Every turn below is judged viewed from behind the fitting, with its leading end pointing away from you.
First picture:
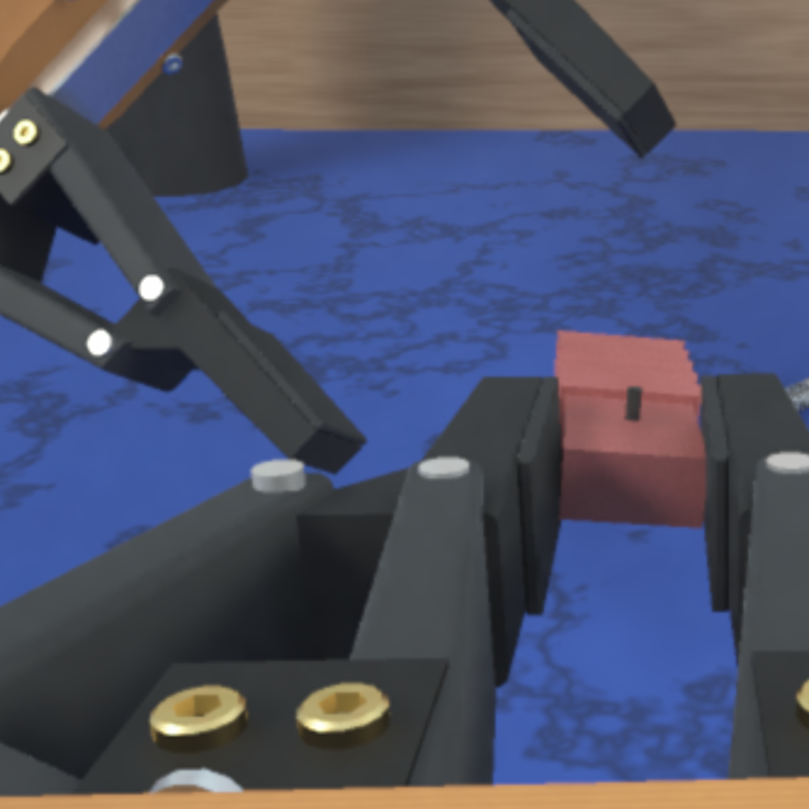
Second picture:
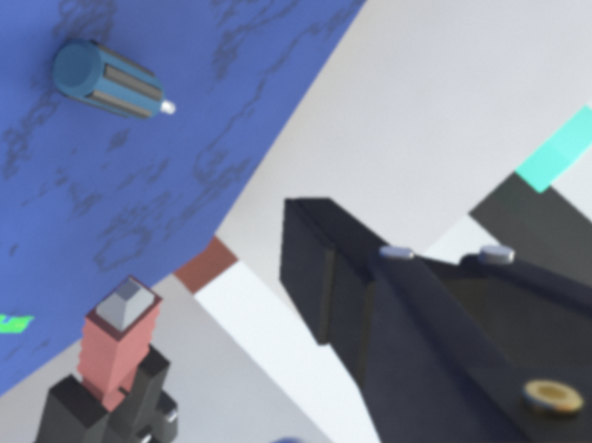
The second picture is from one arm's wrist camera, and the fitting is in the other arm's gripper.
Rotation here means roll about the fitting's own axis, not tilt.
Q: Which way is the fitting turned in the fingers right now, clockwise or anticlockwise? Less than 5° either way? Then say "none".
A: clockwise
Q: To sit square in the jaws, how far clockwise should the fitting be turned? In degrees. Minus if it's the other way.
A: -6
